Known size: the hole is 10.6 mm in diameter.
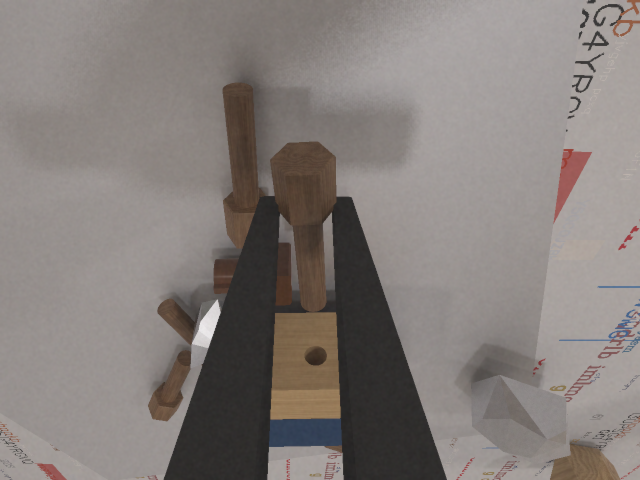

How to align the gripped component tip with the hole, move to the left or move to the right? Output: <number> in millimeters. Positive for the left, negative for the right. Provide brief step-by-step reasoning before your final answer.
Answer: Tip at (313, 301), hole at (315, 355)
Gap along the axis ≈ 43.8 mm
Pushed straight in, it lands at (312, 359)
Its miss has a component of 3.1 px to the left
Scale that way ≈ 2.14 px/mm
Offset = 3.1 / 2.14 = 1.4 mm
Answer: -1.4

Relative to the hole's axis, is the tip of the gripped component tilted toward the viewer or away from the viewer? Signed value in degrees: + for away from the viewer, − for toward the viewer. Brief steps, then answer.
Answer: If it were straight, the gripped component would be seen about 38° from end-on
It's seen about 39° from end-on
Its rear end leans 39 - 38 = 1° away from the viewer, so its tip points toward the viewer
Answer: -1

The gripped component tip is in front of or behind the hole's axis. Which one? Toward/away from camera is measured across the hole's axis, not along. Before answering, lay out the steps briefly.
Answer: Tip at (313, 301), hole at (315, 355)
Gap along the axis ≈ 43.8 mm
Pushed straight in, it lands at (312, 359)
Its miss has a component of 4.4 px toward the viewer
Scale that way ≈ 1.88 px/mm
Offset = 4.4 / 1.88 = 2.3 mm
Answer: In front
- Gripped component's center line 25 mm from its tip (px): (310, 258)
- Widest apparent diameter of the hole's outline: 23 px
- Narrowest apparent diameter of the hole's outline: 20 px
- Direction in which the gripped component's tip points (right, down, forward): [0.05, 0.72, 0.69]
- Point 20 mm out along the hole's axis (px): (316, 330)
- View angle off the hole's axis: 32°
